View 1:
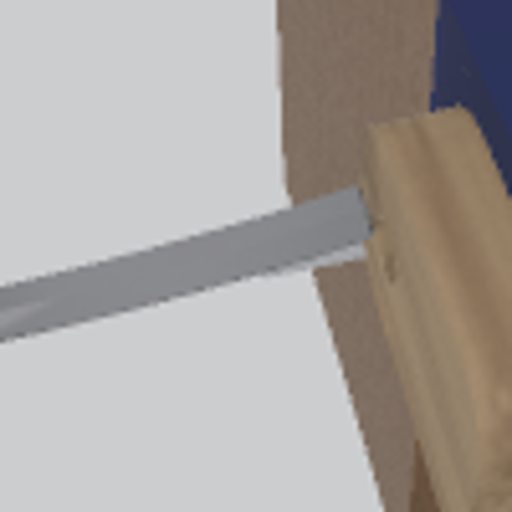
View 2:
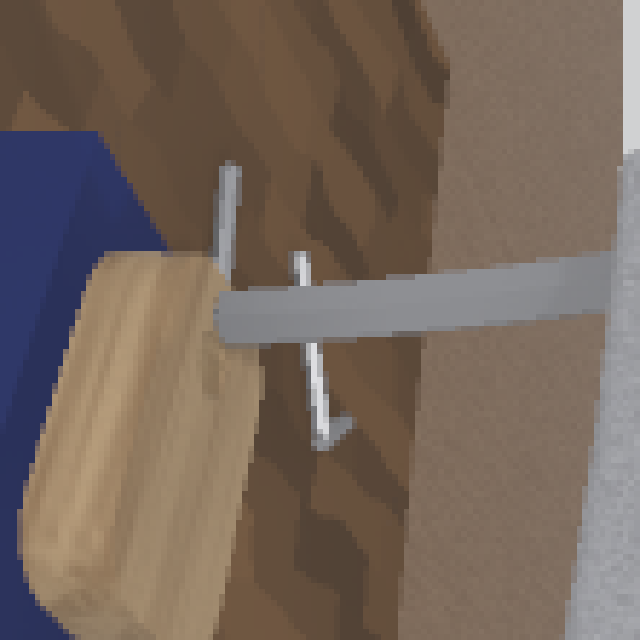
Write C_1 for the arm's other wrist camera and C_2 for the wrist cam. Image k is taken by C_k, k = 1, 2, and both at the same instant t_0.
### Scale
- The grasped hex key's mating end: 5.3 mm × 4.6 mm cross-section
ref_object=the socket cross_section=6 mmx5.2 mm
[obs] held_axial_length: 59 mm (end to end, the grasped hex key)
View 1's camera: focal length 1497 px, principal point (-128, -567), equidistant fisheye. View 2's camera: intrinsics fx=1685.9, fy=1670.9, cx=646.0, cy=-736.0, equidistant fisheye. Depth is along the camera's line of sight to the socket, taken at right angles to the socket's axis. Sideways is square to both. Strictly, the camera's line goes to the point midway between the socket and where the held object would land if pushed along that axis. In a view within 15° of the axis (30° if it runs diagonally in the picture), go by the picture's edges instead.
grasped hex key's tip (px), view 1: (367, 211)
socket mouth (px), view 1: (386, 250)
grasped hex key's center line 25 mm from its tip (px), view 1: (74, 296)
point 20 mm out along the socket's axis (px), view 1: (140, 299)
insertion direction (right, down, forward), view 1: [0.99, -0.16, -0.06]
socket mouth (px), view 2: (212, 364)
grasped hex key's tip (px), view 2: (226, 319)
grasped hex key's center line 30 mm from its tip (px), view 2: (569, 287)
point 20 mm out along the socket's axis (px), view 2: (451, 365)
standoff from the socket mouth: 0.5 mm
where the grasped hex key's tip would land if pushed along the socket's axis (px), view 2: (221, 319)
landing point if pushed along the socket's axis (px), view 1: (372, 210)

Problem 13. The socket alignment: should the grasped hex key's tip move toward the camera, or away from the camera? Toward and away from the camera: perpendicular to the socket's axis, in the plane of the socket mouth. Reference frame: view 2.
toward

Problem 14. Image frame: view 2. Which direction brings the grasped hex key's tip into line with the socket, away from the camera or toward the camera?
toward

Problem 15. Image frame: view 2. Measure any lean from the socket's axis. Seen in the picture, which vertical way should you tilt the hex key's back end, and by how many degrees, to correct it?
Down, 4°

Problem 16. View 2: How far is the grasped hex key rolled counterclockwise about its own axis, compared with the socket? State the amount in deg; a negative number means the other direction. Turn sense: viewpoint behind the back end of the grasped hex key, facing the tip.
-1

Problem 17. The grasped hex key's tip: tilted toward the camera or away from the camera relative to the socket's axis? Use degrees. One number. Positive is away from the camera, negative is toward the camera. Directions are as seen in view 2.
8

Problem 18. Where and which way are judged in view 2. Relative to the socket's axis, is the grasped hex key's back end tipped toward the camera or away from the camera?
toward

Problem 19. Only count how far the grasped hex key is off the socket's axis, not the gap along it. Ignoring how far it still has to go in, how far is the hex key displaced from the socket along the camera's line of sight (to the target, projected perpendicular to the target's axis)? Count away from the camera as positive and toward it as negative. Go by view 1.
+2.9 mm

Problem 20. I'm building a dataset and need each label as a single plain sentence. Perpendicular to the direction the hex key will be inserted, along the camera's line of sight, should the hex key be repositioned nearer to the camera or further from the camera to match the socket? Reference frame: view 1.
It should be repositioned nearer to the camera.
